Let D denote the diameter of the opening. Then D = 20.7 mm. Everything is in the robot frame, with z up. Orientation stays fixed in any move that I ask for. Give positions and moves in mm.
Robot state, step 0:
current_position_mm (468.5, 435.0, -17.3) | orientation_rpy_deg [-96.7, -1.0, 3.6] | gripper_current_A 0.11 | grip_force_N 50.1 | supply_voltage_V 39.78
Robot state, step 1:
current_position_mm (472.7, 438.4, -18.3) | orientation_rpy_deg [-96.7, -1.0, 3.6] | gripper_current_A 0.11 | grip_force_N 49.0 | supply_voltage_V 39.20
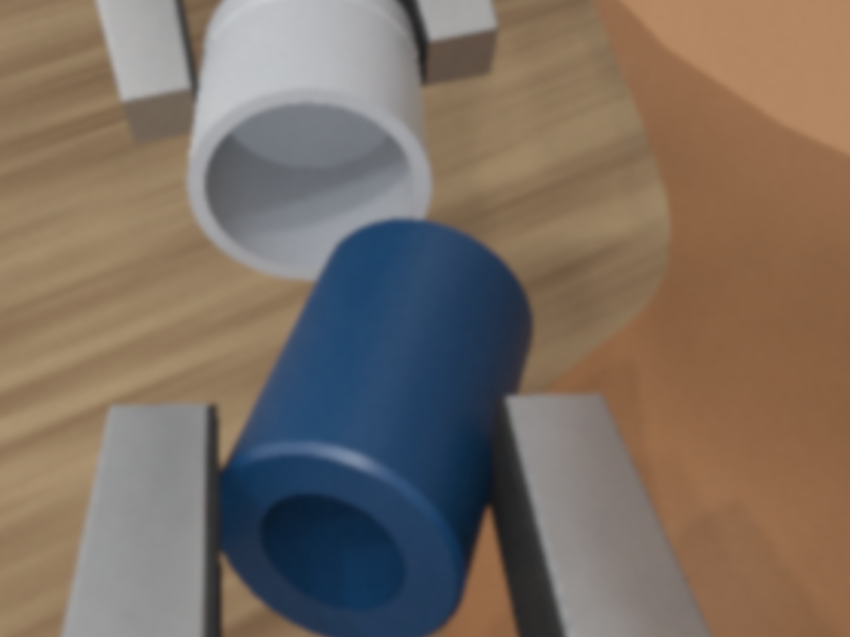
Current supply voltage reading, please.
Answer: 39.20 V

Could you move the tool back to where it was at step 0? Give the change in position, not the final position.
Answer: (-4.2, -3.4, 1.0)
